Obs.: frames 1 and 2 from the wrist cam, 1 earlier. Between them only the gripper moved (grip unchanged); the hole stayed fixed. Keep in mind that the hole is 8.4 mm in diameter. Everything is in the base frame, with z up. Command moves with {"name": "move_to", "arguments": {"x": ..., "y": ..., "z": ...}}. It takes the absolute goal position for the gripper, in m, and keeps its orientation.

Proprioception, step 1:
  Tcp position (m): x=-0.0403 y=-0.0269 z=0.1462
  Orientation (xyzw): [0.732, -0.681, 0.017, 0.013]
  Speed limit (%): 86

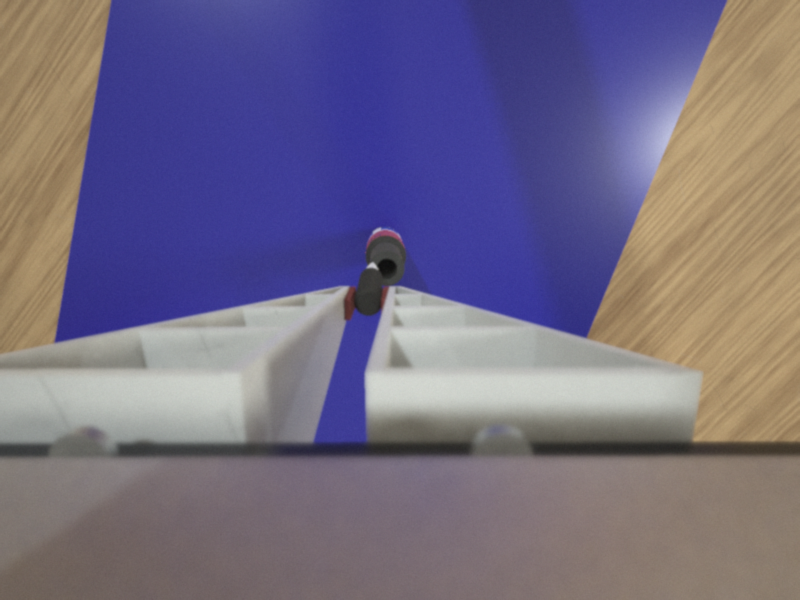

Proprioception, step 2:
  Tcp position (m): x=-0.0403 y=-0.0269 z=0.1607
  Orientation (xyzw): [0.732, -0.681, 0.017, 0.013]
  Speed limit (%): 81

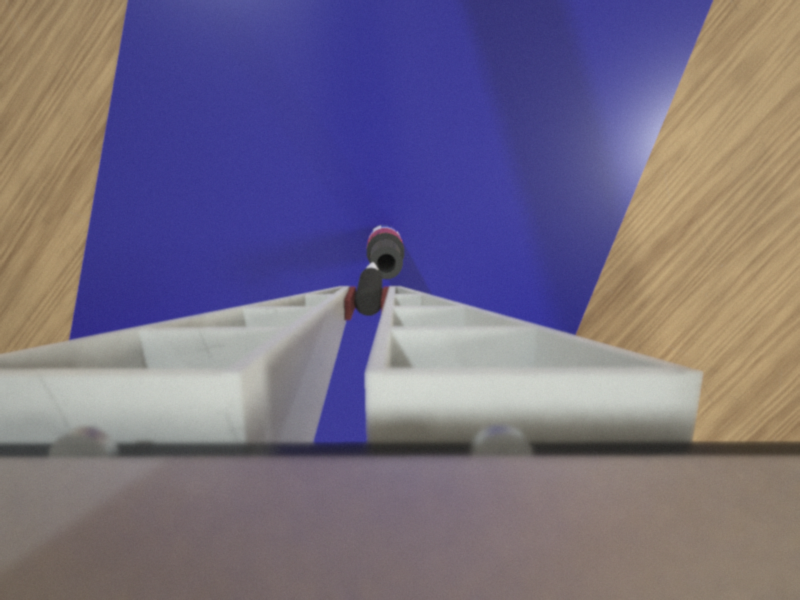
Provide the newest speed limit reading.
81%

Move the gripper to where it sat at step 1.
{"name": "move_to", "arguments": {"x": -0.0403, "y": -0.0269, "z": 0.1462}}

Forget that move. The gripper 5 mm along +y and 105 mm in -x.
{"name": "move_to", "arguments": {"x": -0.1453, "y": -0.0219, "z": 0.1607}}
